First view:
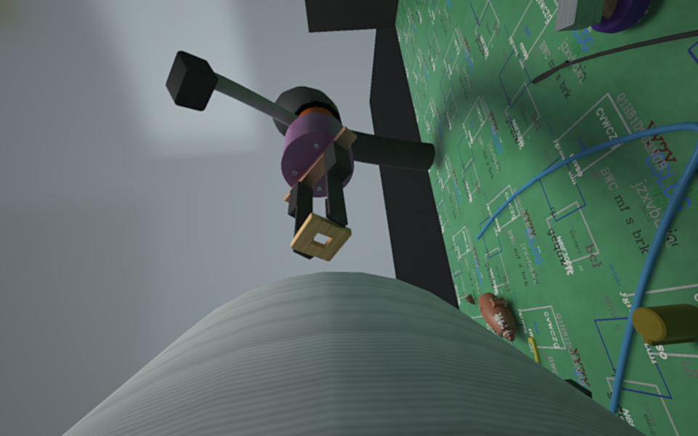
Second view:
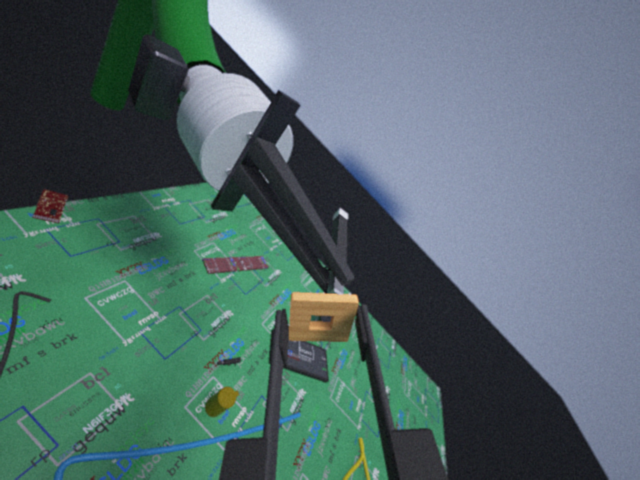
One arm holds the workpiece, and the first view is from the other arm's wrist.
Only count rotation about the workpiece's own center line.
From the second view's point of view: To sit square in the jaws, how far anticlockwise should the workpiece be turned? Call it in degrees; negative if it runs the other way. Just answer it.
8
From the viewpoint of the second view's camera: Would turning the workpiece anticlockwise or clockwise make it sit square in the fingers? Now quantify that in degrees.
8 degrees anticlockwise
